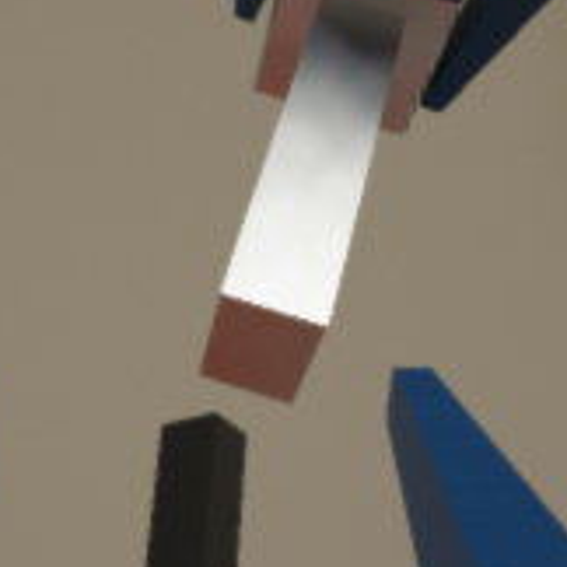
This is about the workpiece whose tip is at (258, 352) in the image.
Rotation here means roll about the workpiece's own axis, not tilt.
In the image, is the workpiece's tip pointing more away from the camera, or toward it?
Toward
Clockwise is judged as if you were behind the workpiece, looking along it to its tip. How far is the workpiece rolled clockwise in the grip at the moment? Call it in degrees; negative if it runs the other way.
15
